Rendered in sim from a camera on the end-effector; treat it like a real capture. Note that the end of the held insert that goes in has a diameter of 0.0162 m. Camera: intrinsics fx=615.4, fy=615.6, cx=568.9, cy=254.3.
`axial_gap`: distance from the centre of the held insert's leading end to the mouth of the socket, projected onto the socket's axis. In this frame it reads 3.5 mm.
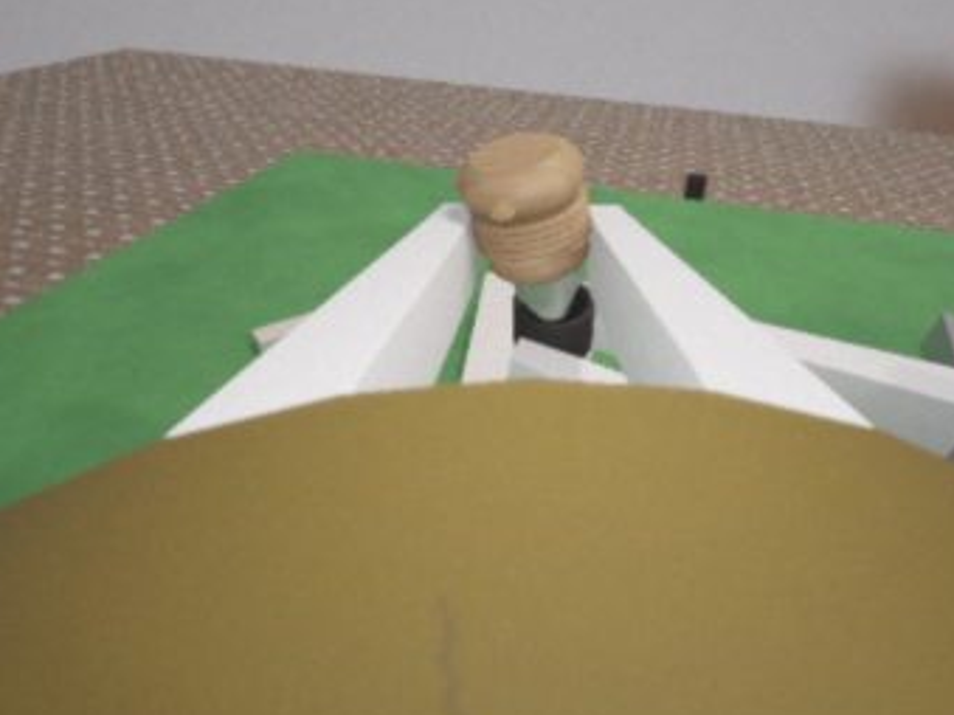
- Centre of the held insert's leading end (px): (553, 310)
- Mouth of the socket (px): (554, 298)
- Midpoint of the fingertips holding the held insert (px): (531, 238)
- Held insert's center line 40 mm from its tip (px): (519, 168)
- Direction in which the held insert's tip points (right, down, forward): [0.17, 0.82, 0.54]
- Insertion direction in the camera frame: [-0.04, 0.83, 0.56]
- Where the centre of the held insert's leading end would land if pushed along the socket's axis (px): (552, 321)
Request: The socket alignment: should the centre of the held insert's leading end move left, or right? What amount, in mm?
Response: 0 mm
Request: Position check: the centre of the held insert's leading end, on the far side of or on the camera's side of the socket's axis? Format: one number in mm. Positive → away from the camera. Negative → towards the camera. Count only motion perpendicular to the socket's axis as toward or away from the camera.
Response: -9
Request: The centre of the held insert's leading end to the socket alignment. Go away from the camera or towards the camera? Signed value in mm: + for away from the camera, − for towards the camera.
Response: +9
